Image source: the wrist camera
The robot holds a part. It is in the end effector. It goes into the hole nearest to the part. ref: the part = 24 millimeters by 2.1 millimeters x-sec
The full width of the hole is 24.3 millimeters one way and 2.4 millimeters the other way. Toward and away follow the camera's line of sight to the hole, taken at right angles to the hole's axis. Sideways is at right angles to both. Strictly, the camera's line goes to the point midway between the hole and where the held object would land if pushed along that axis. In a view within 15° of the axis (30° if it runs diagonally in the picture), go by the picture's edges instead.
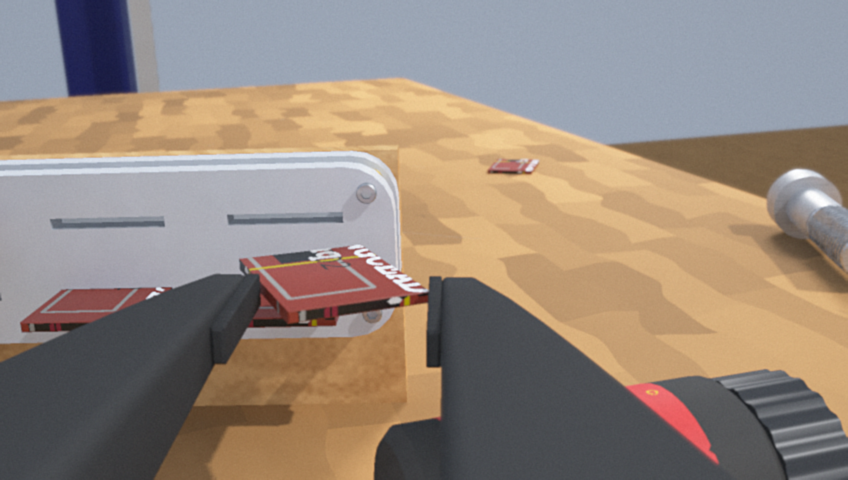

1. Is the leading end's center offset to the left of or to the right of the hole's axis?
right

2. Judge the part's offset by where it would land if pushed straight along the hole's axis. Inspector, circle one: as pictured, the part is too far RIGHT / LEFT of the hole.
Right

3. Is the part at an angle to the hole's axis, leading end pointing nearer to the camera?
no

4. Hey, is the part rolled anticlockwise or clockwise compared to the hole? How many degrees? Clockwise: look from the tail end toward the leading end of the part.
clockwise, 2 degrees

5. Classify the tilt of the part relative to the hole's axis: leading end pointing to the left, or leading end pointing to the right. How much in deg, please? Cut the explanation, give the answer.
left, 21 degrees

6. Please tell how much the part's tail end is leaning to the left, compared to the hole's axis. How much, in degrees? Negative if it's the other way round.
-21
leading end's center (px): (301, 256)
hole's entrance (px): (285, 218)
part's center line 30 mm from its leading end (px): (356, 303)
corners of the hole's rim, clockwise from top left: (226, 214), (342, 211), (343, 223), (227, 225)
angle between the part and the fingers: 26 degrees
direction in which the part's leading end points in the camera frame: [-0.42, -0.24, 0.88]
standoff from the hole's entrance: 16.8 mm
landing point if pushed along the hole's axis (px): (314, 233)
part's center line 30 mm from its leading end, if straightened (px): (271, 312)
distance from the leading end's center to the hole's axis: 6.7 mm
